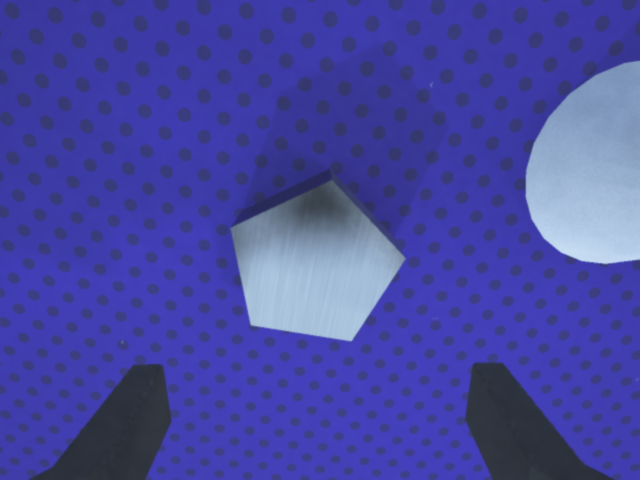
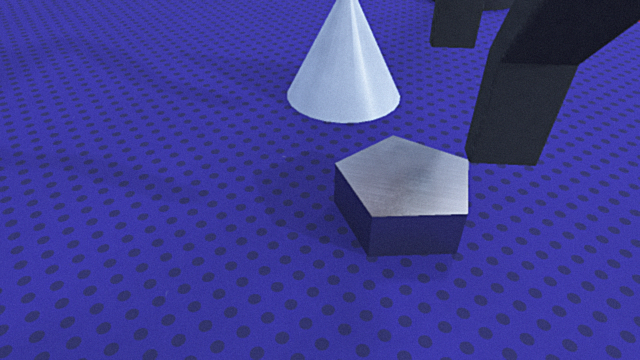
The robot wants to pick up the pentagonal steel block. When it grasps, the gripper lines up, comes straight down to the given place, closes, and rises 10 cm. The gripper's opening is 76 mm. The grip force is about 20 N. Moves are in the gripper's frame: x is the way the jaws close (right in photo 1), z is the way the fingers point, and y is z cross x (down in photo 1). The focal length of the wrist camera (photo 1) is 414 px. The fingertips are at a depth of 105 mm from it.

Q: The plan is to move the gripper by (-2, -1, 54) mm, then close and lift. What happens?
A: It's held firmly, and lifts cleanly.

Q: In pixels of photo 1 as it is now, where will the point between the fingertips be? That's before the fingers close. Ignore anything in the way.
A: (313, 293)

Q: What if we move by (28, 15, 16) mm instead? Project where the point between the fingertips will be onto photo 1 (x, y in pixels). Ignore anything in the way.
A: (411, 397)

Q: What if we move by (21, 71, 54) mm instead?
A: (366, 443)
